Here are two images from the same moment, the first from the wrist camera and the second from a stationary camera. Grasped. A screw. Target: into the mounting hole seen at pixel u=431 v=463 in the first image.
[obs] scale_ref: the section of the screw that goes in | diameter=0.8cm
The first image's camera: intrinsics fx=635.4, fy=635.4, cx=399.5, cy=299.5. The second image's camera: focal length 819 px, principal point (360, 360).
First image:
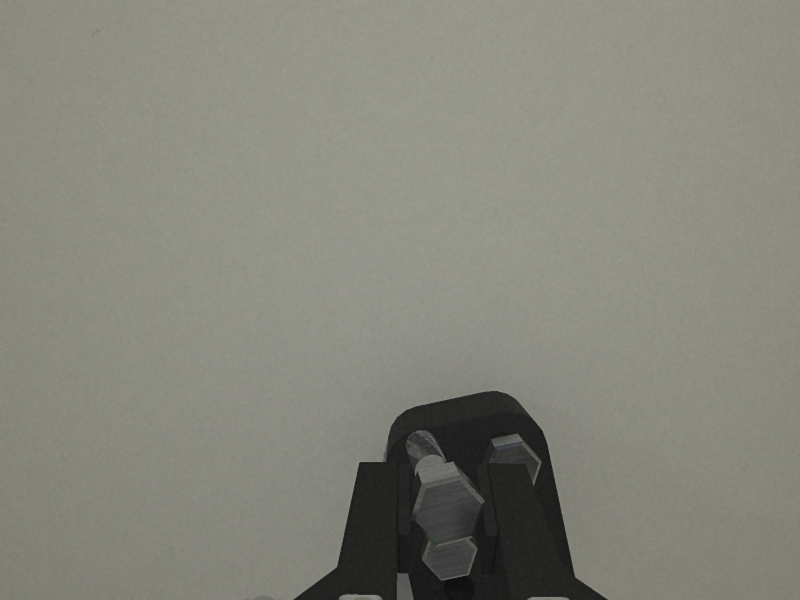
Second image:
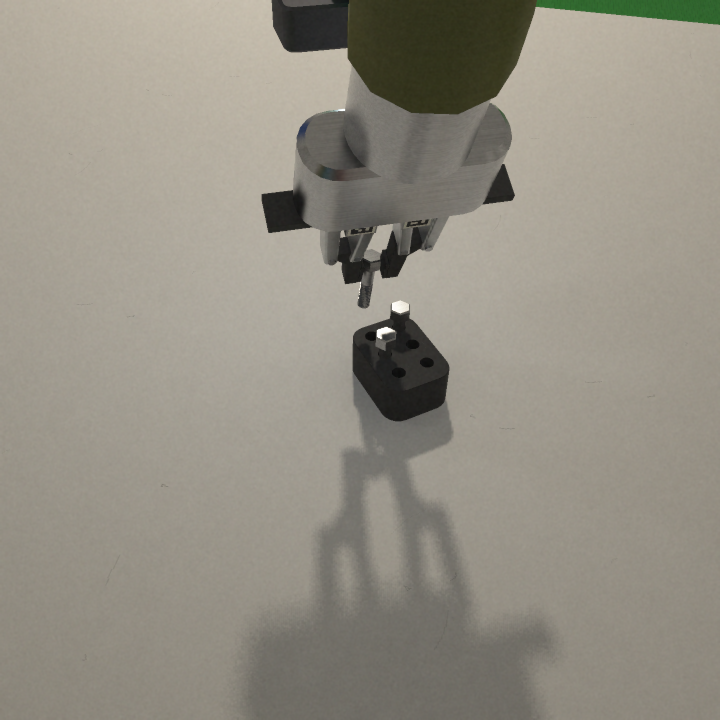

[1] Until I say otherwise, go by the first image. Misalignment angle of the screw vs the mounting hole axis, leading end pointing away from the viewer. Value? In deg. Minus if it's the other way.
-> -2
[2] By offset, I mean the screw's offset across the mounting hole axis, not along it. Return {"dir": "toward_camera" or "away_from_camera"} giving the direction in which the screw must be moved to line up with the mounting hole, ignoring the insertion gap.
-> {"dir": "away_from_camera"}
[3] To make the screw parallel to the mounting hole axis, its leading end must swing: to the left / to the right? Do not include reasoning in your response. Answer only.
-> Right
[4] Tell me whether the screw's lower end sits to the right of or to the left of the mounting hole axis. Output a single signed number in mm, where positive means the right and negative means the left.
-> -2.0
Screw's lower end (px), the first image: (421, 445)
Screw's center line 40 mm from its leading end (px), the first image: (448, 511)
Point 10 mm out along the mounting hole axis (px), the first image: (433, 475)
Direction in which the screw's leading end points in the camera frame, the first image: [-0.09, -0.08, 0.99]
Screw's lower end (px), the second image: (363, 304)
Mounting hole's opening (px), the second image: (371, 336)
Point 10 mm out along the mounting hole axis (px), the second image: (372, 324)
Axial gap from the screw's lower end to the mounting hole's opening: 18.8 mm
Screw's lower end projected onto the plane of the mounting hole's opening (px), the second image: (362, 326)
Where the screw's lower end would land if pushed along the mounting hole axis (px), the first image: (419, 426)
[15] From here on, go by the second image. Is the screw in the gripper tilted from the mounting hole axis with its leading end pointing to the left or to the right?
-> Left
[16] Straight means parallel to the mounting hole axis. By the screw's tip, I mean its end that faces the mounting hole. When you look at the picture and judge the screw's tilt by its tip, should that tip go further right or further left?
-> The tip should go further right.
